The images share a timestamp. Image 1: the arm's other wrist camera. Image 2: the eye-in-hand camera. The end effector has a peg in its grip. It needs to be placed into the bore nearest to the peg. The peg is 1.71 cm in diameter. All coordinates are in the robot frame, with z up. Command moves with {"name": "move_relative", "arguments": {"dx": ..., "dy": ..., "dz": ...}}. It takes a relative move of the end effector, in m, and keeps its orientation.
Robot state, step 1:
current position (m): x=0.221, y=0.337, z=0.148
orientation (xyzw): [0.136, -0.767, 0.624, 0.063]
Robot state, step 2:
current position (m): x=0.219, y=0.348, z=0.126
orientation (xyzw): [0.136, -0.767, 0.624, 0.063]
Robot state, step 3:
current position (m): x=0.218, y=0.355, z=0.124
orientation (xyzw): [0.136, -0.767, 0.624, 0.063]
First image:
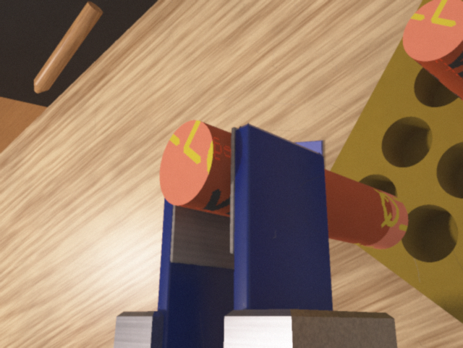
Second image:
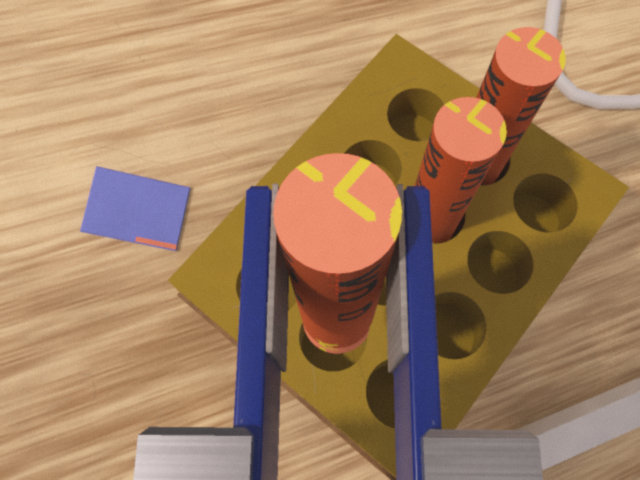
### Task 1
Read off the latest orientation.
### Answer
[0.136, -0.767, 0.624, 0.063]
